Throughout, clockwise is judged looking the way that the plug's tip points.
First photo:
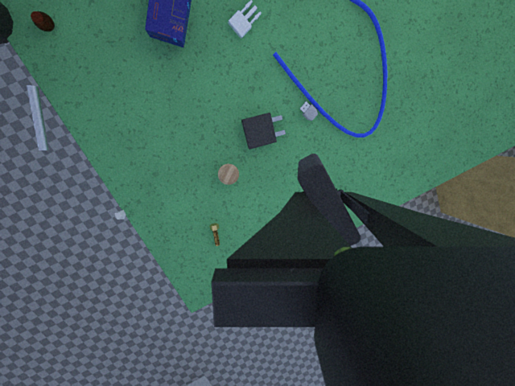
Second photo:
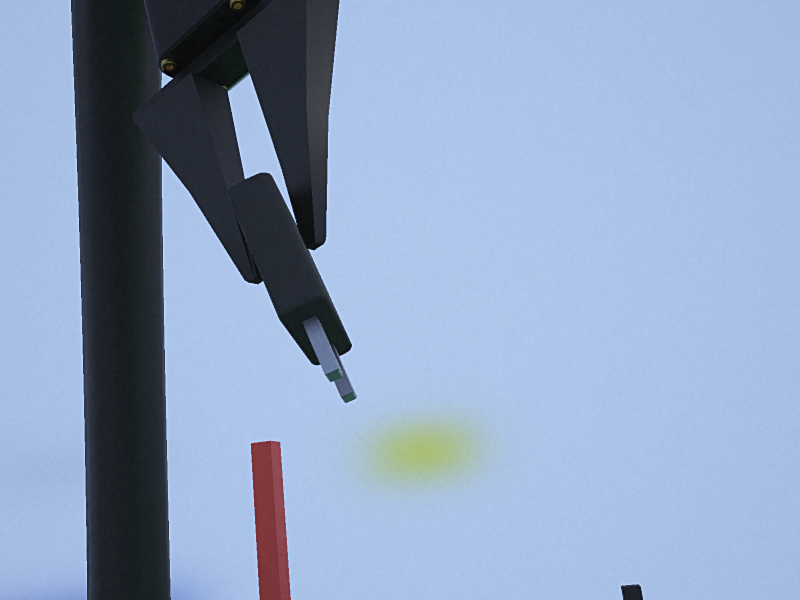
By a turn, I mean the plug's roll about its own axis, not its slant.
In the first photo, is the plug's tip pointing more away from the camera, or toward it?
away

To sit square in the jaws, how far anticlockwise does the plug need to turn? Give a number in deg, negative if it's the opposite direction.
-30
